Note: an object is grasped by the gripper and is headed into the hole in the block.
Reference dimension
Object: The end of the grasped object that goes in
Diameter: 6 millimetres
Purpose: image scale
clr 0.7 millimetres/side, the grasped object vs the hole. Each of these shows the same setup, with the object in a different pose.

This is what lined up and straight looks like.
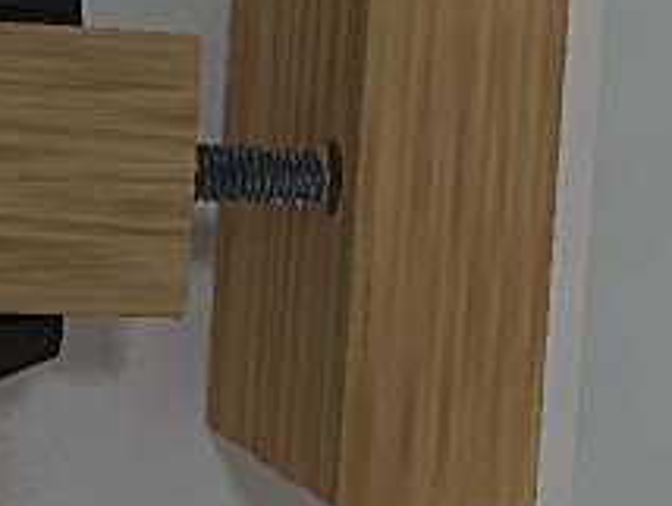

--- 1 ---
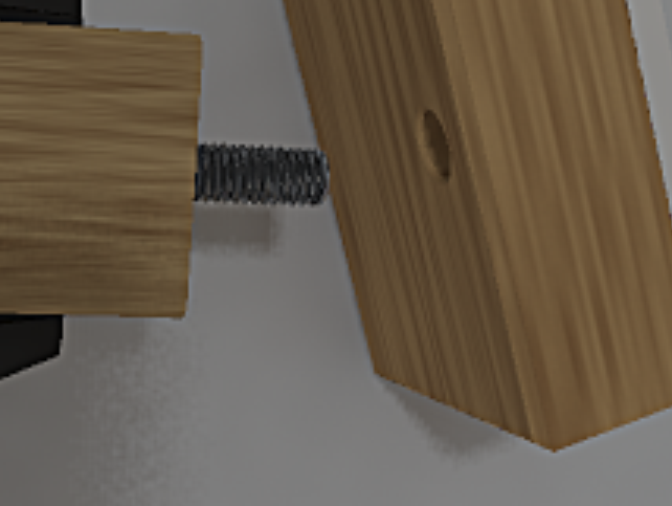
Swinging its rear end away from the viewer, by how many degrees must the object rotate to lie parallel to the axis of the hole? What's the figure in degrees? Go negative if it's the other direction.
3
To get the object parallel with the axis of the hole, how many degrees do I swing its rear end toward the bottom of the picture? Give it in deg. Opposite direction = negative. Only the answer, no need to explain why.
18
